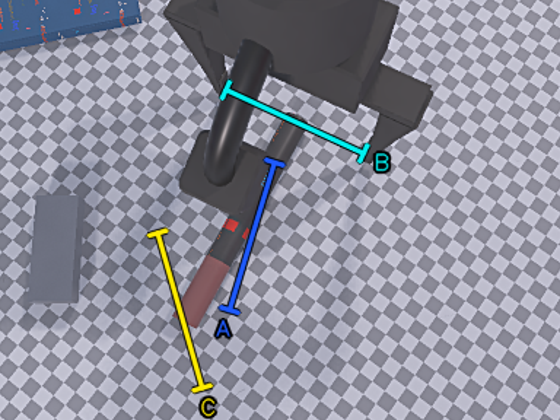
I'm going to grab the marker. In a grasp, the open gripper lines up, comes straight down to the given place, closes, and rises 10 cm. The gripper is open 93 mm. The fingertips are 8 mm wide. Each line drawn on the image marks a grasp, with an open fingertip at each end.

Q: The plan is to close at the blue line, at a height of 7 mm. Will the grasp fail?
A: Yes.
